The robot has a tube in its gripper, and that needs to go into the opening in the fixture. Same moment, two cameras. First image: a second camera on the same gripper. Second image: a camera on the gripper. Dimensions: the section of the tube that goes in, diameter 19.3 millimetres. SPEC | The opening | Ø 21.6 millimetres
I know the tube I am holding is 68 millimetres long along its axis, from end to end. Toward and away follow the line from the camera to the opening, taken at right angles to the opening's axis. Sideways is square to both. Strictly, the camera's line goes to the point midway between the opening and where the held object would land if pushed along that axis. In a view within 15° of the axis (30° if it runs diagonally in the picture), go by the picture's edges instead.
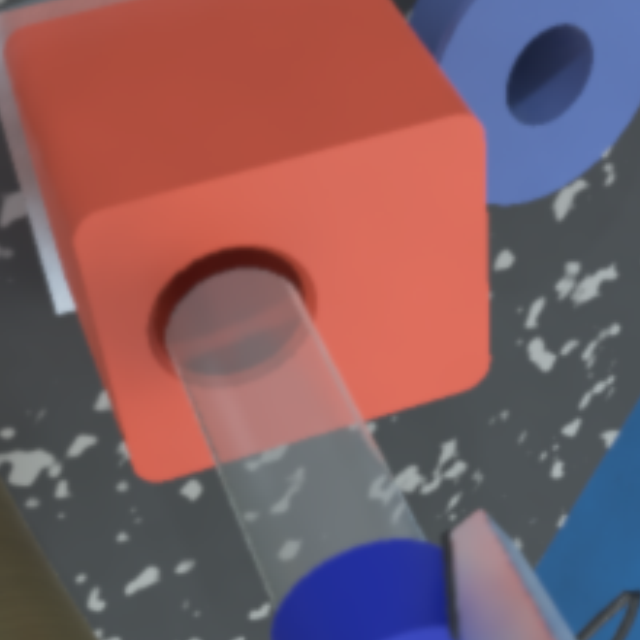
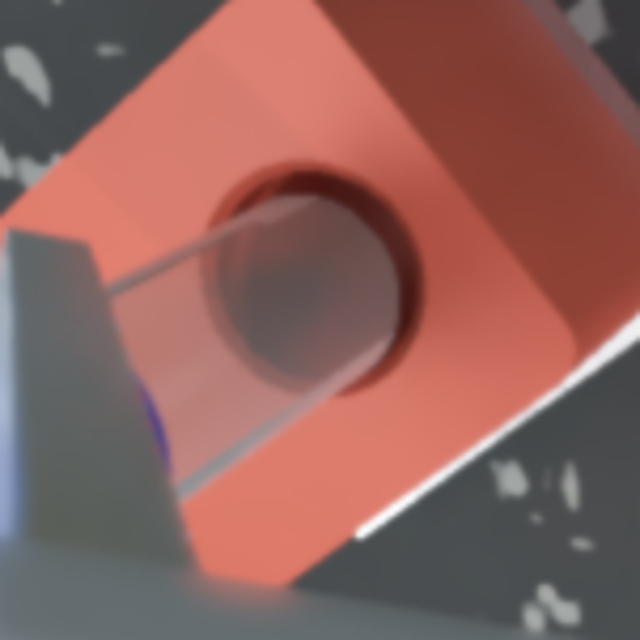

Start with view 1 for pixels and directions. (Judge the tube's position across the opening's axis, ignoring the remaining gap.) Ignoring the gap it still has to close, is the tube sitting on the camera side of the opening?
Yes
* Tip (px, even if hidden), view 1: (233, 324)
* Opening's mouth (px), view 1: (233, 319)
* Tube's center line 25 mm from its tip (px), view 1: (289, 442)
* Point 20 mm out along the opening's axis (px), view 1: (276, 411)
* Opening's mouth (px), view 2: (309, 280)
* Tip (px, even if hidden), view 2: (309, 289)
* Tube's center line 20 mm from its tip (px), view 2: (224, 341)
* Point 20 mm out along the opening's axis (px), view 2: (224, 330)
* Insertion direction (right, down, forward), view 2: [0.50, -0.26, 0.83]
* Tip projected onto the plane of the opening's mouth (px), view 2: (318, 285)
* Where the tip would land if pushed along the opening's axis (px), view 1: (229, 315)
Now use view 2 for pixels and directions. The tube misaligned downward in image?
Yes
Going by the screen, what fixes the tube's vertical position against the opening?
Bring it higher
